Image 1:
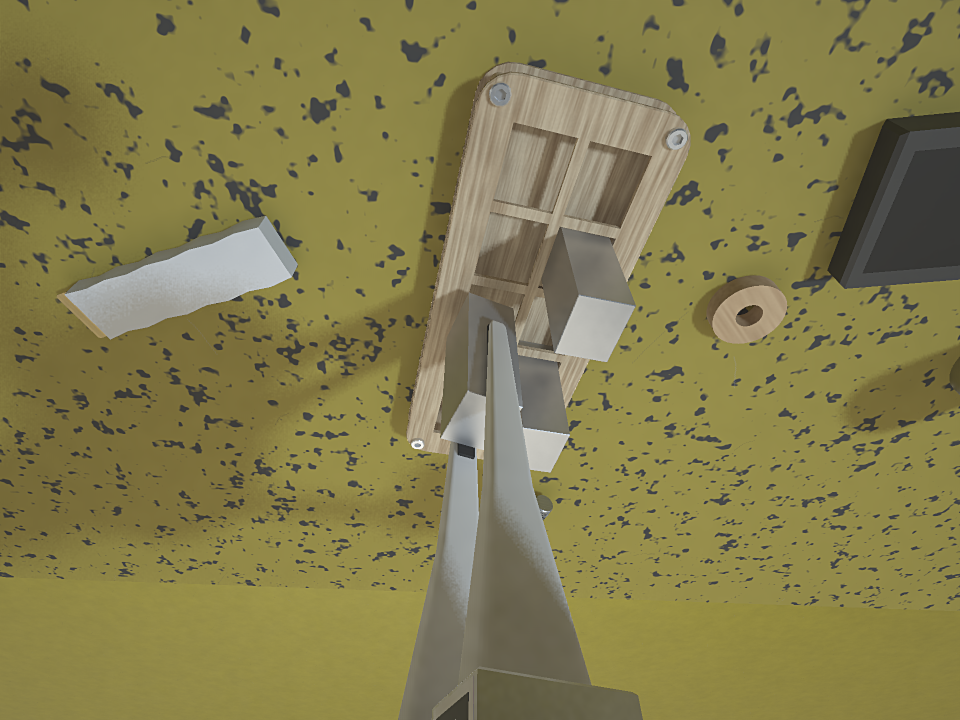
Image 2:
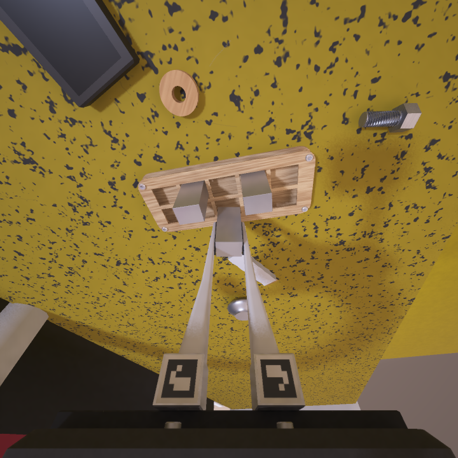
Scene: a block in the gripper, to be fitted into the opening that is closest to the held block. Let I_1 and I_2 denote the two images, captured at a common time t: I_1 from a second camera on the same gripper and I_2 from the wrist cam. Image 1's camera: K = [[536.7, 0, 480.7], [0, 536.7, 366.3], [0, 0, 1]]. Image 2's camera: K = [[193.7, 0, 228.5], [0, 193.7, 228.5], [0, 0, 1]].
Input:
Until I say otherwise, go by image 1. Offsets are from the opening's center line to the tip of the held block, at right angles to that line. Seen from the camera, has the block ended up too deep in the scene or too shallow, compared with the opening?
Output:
Too shallow

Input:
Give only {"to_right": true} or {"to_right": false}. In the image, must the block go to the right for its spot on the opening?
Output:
{"to_right": true}

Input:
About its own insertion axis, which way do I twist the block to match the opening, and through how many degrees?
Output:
Counterclockwise, through 10 degrees.
